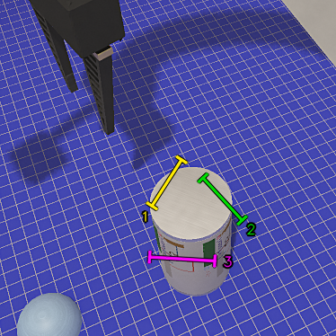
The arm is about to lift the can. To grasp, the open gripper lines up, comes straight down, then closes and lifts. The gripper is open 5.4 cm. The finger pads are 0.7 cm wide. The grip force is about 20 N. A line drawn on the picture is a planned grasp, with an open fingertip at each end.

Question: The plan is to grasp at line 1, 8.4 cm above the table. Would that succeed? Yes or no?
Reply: No
